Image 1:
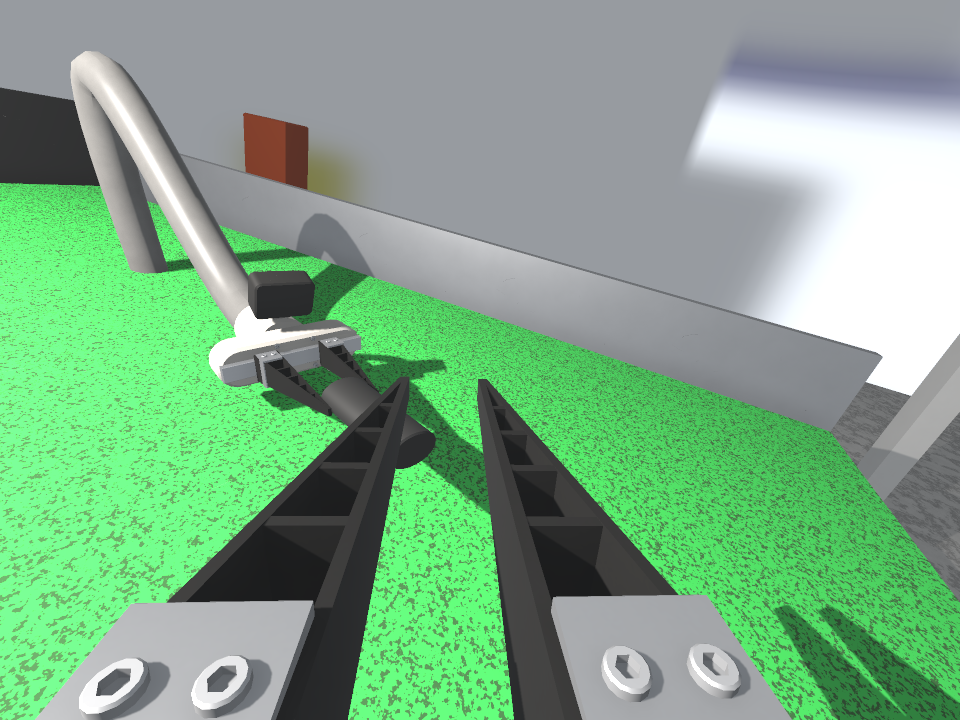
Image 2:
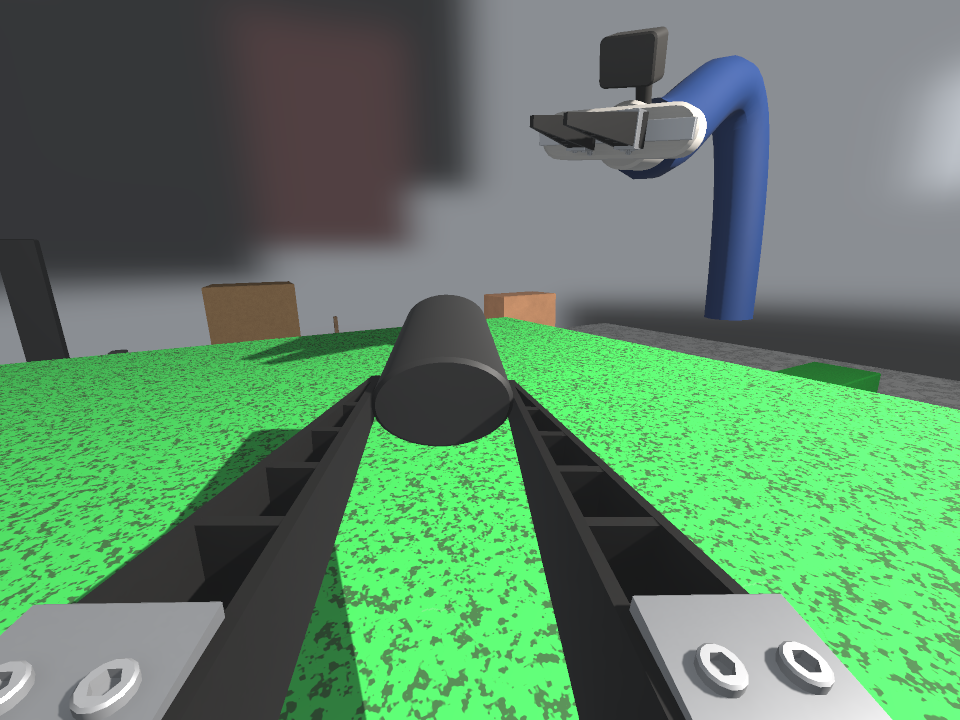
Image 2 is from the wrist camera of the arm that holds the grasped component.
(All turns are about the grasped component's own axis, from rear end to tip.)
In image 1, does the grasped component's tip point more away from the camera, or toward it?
Toward

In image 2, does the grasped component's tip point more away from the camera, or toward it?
Away

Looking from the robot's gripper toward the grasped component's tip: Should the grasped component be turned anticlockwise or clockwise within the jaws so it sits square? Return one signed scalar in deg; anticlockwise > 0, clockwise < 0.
-4

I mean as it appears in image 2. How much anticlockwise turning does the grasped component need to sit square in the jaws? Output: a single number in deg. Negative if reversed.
-4
